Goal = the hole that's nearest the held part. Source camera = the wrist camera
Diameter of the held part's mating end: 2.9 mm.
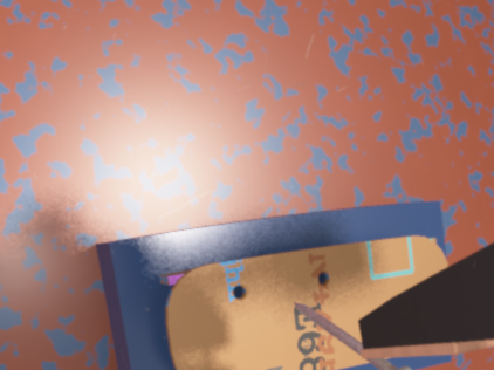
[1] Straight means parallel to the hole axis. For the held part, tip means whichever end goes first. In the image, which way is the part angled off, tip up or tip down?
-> Tip up

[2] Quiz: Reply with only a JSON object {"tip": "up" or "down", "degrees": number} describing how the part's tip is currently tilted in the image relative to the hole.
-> {"tip": "up", "degrees": 14}

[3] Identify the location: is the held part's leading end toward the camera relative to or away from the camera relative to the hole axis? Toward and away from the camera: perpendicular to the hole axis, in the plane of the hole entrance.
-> Away

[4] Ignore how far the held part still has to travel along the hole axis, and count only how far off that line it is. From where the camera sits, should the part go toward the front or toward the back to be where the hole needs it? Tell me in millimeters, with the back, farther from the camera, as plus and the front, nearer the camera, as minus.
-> -0.7 mm

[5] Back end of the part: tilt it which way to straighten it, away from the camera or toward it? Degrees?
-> Toward the camera, 14°

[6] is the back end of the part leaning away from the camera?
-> yes

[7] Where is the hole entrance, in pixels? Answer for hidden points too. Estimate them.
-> [240, 292]

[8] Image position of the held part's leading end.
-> [294, 303]

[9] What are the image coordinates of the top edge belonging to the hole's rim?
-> [241, 285]

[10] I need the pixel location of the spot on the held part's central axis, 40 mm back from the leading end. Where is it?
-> [386, 367]

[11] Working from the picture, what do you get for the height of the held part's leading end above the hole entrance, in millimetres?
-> 41.4 mm

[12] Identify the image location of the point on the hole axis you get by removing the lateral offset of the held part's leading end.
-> [292, 303]

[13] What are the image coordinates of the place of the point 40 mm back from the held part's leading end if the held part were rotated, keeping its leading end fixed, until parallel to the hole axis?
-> [370, 320]

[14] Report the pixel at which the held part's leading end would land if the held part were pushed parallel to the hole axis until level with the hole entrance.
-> [242, 292]
